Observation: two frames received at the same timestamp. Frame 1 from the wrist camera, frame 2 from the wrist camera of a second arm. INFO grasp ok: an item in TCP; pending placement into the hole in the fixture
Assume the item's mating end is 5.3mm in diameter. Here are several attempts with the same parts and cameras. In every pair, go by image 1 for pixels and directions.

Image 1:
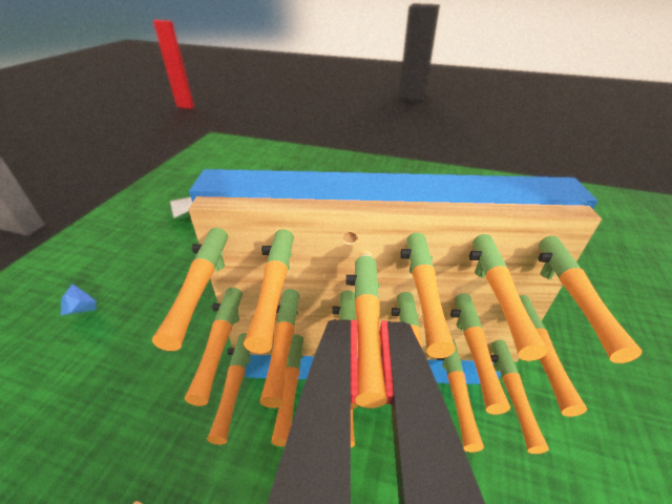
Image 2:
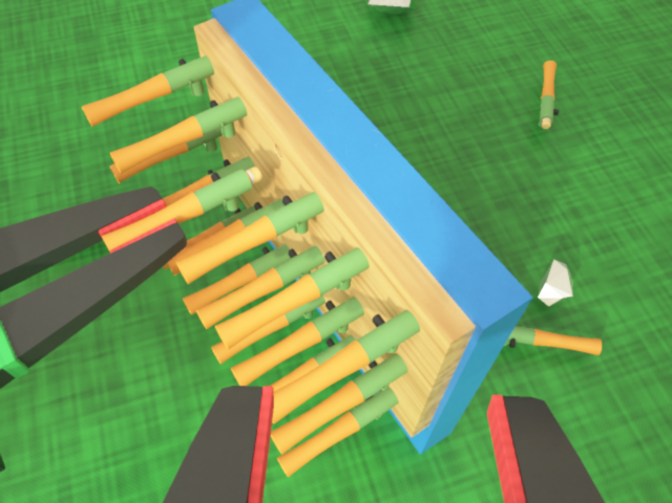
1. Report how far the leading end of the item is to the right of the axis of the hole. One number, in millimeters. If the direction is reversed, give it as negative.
5.7
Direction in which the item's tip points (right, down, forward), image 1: [0.02, -0.63, 0.77]

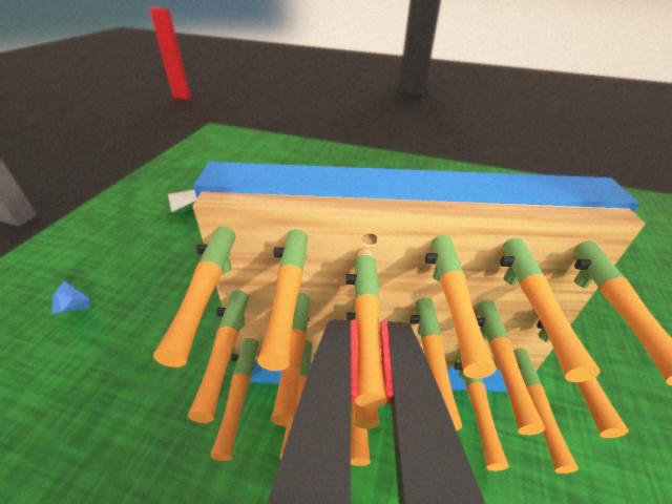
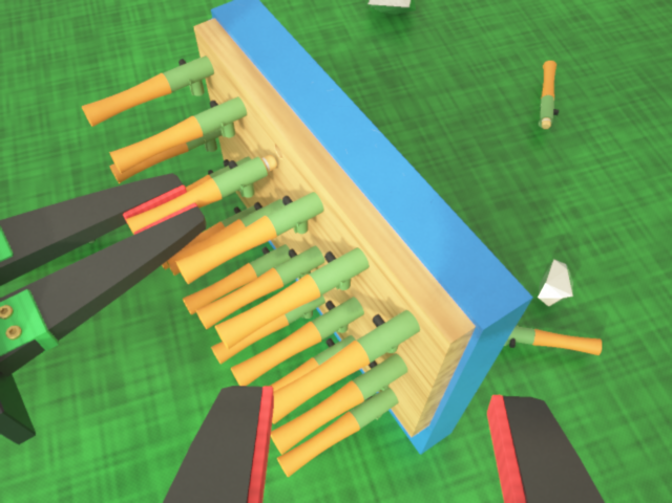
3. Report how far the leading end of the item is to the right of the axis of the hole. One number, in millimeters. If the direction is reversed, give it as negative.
-1.8
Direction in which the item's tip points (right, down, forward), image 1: [0.02, -0.64, 0.76]

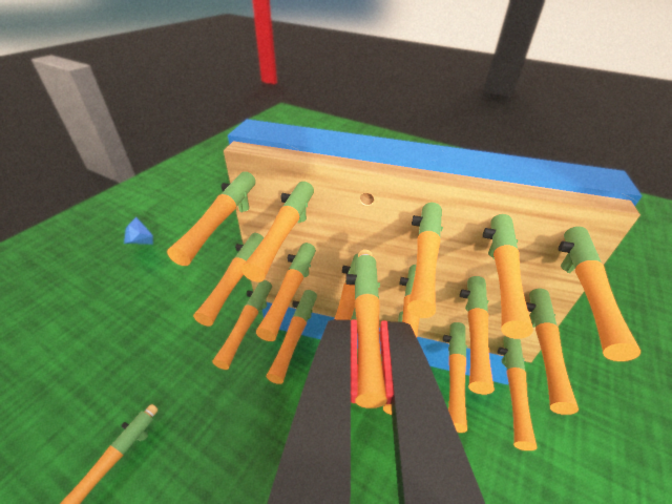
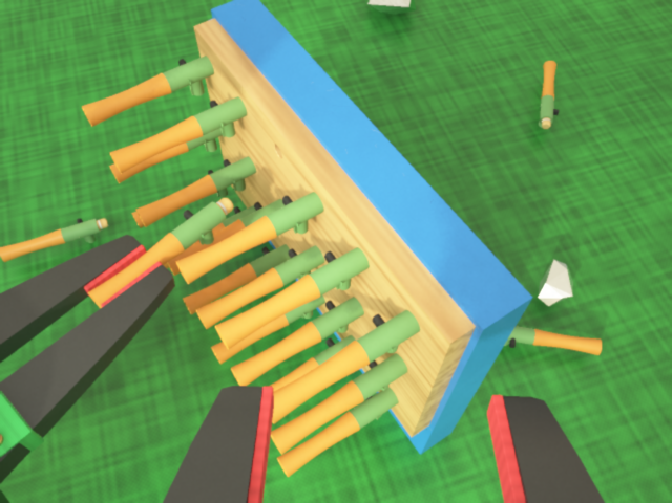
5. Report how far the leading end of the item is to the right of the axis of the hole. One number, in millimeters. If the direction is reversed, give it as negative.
6.1
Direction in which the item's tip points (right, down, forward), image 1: [0.02, -0.64, 0.77]

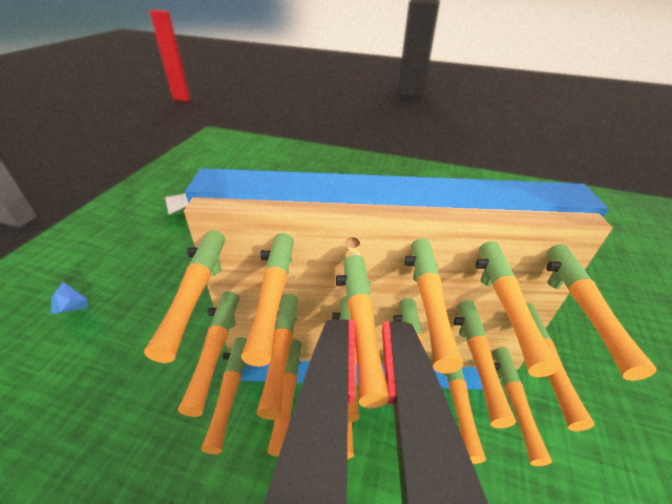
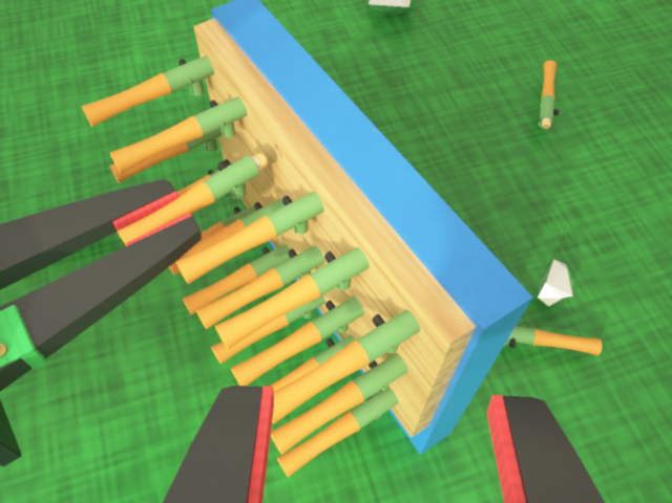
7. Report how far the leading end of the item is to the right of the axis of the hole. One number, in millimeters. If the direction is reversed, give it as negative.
0.1
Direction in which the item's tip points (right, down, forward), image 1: [-0.08, -0.64, 0.76]
